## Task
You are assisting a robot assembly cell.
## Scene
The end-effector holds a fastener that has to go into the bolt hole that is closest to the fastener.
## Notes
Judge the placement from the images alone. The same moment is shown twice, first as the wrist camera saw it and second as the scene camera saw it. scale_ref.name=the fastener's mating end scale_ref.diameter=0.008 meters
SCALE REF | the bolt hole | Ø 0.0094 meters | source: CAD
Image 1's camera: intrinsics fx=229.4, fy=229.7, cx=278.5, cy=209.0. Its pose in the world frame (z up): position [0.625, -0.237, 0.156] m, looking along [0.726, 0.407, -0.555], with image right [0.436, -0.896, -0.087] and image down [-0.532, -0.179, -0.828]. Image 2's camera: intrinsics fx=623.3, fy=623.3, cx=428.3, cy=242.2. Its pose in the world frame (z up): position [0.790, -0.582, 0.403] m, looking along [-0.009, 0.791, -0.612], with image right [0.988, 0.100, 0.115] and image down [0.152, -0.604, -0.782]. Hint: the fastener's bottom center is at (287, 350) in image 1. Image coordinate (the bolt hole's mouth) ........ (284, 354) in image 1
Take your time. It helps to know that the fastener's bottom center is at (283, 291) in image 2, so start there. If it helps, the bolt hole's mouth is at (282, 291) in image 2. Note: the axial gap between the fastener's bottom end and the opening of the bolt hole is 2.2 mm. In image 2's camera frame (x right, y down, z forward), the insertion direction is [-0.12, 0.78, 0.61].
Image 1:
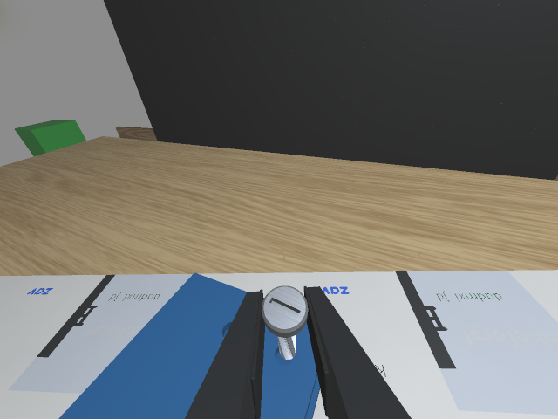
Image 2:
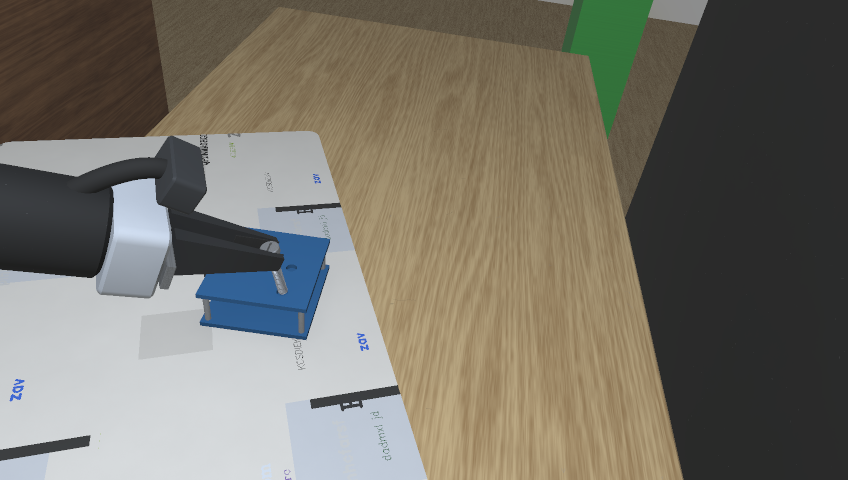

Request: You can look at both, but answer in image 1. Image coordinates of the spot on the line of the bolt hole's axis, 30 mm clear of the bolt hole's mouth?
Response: (279, 319)
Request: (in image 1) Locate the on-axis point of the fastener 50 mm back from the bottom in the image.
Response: (284, 308)
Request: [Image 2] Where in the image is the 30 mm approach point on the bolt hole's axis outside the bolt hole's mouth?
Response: (280, 264)
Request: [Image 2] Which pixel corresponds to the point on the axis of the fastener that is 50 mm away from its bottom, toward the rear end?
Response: (269, 248)
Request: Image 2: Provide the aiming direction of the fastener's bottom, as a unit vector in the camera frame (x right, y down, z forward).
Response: [0.05, 0.72, 0.69]
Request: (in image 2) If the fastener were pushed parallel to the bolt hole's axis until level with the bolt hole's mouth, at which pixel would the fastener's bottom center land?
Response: (283, 293)
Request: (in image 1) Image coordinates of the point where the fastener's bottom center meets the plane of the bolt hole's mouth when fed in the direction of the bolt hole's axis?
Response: (288, 353)
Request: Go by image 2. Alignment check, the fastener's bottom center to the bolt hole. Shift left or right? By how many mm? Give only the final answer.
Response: Left, 0.9 mm
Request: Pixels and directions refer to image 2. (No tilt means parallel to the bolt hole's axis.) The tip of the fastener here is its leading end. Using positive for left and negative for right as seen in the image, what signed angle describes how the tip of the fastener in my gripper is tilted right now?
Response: -10°
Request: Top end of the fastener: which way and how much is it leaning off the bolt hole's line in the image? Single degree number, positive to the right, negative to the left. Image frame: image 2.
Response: -10°
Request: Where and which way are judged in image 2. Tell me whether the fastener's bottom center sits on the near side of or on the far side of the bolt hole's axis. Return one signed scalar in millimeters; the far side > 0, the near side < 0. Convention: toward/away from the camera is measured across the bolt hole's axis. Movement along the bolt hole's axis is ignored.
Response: -1.7
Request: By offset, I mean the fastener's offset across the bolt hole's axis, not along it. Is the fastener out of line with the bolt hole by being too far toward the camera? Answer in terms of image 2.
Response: Yes
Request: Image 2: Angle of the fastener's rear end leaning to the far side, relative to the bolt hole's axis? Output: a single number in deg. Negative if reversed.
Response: -4
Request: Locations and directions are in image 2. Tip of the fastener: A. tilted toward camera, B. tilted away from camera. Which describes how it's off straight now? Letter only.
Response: B
